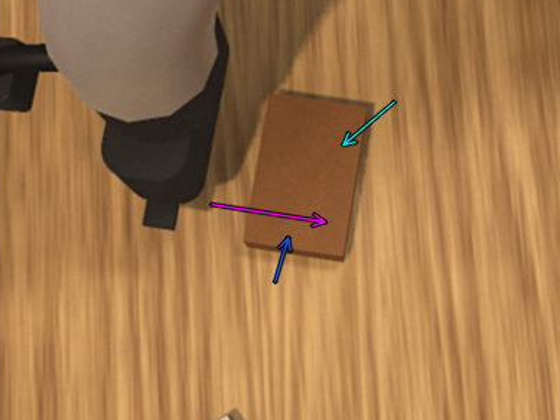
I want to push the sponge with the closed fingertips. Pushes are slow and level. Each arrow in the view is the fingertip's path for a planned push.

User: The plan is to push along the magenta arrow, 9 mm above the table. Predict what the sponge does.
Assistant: It slides, and turns counterclockwise by about 40° (seen from above).
